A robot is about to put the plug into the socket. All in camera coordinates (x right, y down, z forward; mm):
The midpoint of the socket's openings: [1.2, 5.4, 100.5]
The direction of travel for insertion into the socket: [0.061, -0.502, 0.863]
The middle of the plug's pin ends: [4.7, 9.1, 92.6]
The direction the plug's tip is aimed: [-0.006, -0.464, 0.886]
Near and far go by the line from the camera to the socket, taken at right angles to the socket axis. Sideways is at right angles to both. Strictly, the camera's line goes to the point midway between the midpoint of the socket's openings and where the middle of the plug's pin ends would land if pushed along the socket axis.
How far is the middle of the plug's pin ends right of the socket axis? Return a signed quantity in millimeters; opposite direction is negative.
4.0

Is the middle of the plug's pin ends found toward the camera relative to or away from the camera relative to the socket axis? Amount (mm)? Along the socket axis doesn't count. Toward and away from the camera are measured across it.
toward, 0.9 mm

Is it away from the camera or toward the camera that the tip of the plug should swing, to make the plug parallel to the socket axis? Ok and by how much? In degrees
toward, 3°

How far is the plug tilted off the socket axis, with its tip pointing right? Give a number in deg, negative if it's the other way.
-4
